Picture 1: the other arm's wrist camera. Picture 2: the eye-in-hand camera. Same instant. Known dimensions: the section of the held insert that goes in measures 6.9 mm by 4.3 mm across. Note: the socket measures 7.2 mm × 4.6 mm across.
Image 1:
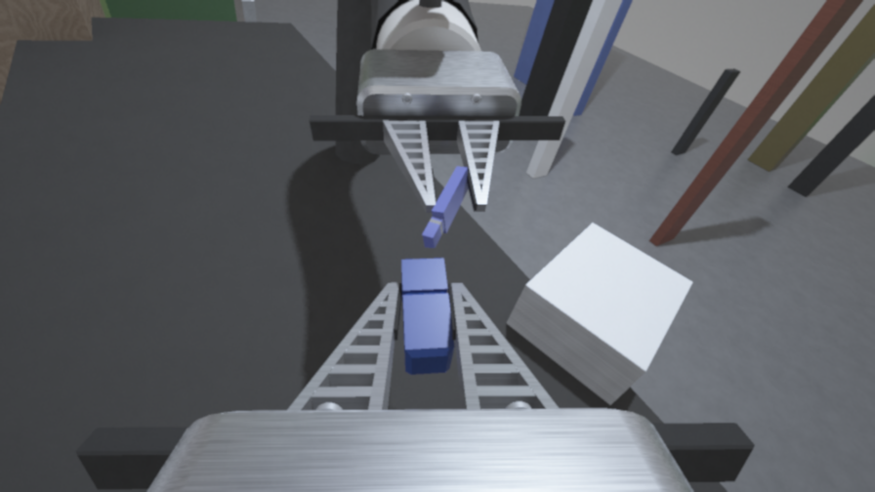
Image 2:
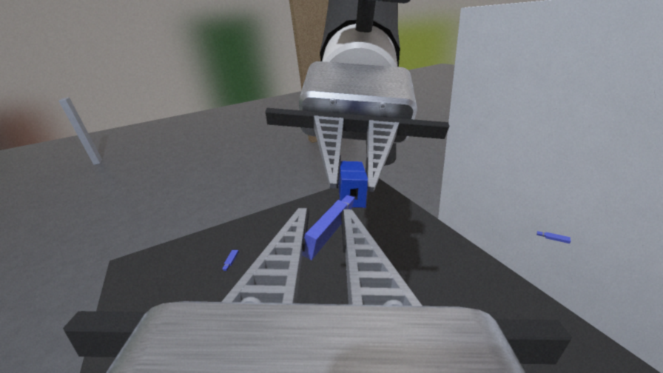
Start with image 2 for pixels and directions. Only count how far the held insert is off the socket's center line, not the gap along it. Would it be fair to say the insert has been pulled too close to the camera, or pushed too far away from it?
pulled

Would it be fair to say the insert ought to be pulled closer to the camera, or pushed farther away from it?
pushed

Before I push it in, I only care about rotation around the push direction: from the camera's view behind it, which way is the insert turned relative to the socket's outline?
Clockwise
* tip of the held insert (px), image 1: (428, 242)
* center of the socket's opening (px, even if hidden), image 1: (421, 272)
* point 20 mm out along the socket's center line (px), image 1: (418, 230)
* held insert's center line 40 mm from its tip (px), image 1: (461, 181)
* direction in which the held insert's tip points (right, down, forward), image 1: [-0.34, 0.68, -0.64]
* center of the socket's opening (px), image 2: (353, 193)
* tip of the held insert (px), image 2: (349, 201)
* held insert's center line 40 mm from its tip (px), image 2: (311, 243)
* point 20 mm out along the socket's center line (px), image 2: (357, 210)
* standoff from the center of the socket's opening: 12.6 mm
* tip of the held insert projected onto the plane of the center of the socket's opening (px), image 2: (348, 191)
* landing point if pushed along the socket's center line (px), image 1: (431, 269)

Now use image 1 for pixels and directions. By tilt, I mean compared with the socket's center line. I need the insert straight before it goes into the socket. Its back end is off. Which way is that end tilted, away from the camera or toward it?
Away from the camera.

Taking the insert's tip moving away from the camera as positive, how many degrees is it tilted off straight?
-6°
